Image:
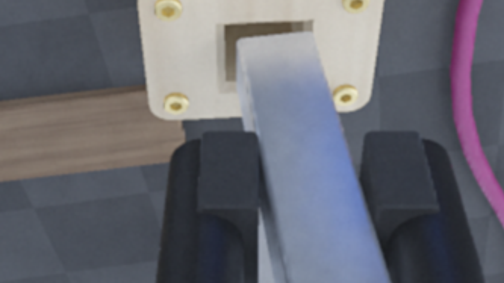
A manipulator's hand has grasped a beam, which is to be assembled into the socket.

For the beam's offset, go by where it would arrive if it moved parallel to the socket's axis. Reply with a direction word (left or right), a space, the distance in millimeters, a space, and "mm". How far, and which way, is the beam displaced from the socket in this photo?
right 1.9 mm
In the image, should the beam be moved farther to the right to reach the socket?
No
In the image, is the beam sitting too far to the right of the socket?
Yes
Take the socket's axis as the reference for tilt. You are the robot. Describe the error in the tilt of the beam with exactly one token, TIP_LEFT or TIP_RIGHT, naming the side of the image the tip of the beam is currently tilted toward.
TIP_LEFT
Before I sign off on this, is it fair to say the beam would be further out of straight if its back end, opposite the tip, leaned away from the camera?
Yes
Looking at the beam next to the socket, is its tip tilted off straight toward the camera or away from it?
Its tip is tilted off toward the camera.
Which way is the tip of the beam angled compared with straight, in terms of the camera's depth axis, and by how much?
Toward the camera, 5.0°
